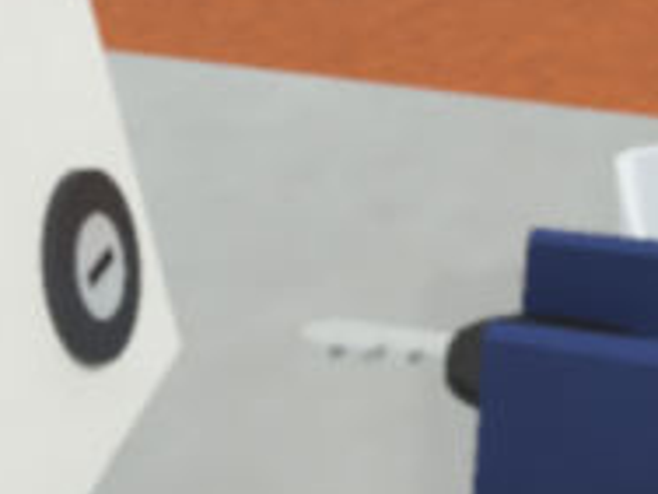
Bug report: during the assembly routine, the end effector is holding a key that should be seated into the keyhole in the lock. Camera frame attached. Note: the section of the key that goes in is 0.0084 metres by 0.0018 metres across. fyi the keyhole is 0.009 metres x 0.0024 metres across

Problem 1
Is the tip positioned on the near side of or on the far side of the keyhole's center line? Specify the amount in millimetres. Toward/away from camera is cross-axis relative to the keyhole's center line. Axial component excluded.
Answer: Near side, 5.8 mm

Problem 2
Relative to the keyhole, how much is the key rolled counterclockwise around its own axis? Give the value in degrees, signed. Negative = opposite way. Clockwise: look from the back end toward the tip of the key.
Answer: -8

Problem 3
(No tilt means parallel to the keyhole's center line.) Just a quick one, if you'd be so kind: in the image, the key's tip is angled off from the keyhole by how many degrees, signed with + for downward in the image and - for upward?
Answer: -8°

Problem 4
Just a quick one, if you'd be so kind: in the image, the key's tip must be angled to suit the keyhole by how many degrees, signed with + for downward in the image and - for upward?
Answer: +8°
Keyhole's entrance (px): (100, 266)
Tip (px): (303, 334)
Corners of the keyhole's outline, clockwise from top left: (110, 243), (114, 259), (91, 290), (86, 274)
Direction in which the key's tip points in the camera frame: [-0.97, -0.14, 0.18]

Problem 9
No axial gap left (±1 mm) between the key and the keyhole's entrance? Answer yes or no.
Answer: No
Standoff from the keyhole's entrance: 30.9 mm
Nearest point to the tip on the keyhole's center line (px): (314, 259)
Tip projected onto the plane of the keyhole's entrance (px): (85, 339)
